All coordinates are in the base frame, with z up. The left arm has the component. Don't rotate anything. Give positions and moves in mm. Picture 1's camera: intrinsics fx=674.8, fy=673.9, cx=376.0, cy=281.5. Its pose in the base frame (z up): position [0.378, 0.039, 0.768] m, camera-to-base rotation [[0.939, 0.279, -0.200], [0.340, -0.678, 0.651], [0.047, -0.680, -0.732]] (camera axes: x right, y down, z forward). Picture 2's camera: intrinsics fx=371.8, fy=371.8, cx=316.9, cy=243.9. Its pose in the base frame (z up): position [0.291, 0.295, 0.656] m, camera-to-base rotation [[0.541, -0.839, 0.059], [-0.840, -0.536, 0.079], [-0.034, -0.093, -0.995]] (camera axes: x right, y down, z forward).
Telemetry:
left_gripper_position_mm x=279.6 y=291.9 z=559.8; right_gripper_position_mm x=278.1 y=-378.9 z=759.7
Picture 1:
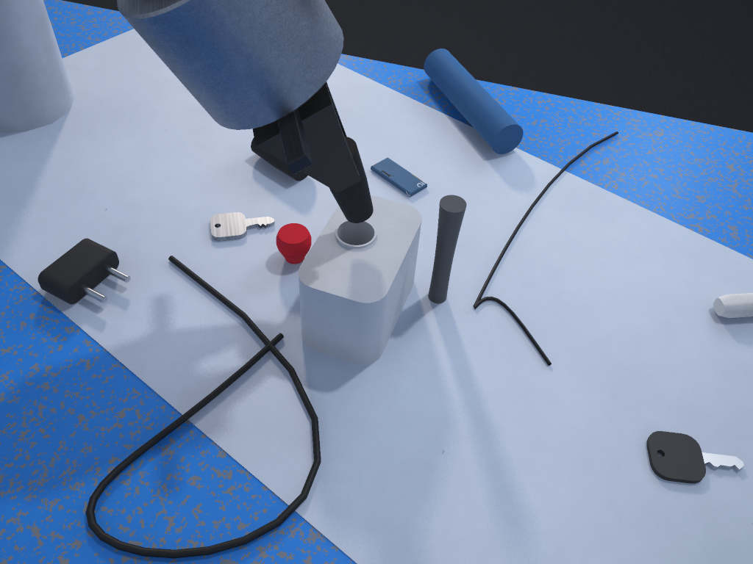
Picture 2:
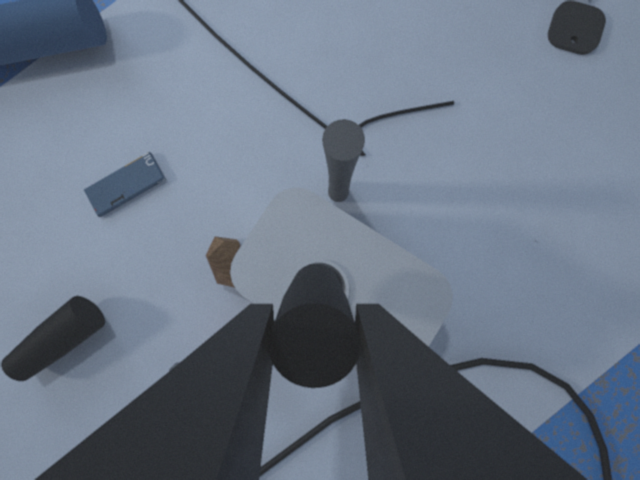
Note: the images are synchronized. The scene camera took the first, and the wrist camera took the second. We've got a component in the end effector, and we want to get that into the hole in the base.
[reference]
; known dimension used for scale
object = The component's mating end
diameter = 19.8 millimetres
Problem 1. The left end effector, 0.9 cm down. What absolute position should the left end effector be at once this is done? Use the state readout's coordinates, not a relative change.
x=279.6 y=291.9 z=550.8
